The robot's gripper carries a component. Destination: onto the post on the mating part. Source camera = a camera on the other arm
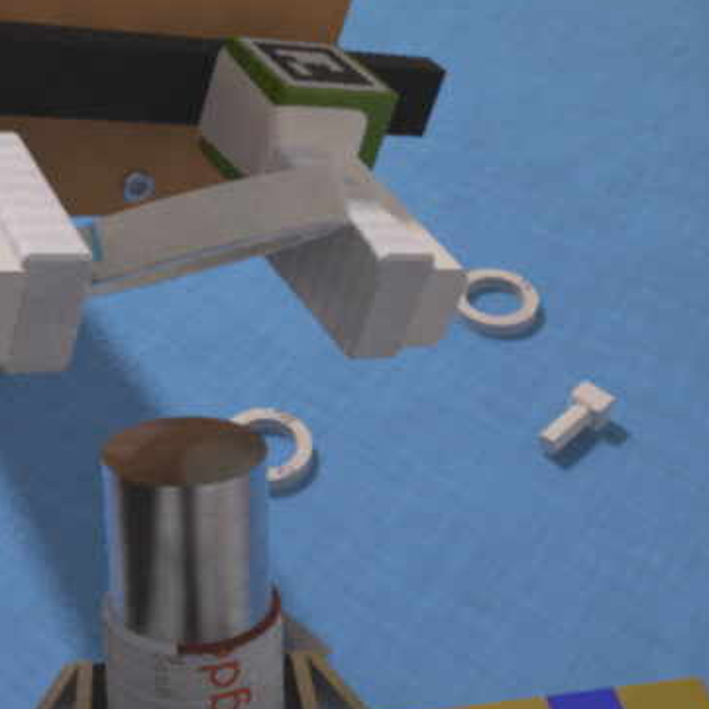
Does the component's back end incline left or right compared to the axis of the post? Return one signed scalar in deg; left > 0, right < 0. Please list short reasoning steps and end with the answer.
Leading end at [201, 264]
10 mm back along its center line: [175, 167]
If it were straight, that would be at [197, 164]
The difference has a component of 22.1 px left
At about 10.21 px/mm, that's 22.1 / 10.21 = 2.2 mm
Its back end leans asin(2.2 / 10) = 13° that way, so its leading end points right
Answer: 13

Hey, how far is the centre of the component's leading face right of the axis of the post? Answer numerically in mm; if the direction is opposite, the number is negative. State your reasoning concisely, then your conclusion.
Leading end at [201, 264], post at [184, 449]
Gap along the axis ≈ 20.2 mm
Pushed straight on, it lands at [208, 454]
Its miss has a component of 24.3 px right
Scale that way ≈ 9.75 px/mm
Offset = 24.3 / 9.75 = 2.5 mm
Answer: 2.5

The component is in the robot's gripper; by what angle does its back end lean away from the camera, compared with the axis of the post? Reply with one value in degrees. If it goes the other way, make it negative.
20

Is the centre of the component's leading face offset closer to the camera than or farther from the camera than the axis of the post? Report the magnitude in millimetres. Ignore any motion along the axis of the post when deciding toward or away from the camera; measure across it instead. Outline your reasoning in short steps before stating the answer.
Leading end at [201, 264], post at [184, 449]
Gap along the axis ≈ 20.2 mm
Pushed straight on, it lands at [208, 454]
Its miss has a component of 5.3 px closer to the camera
Scale that way ≈ 4.17 px/mm
Offset = 5.3 / 4.17 = 1.3 mm
Answer: 1.3 mm closer
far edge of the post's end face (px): [183, 416]
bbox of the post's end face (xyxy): [102, 416, 267, 487]
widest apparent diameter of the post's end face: 166 px
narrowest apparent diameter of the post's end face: 70 px
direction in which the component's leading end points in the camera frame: [0.25, 0.96, -0.12]
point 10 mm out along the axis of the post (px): [180, 358]
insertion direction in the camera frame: [0.05, 0.97, 0.22]
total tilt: 23 degrees
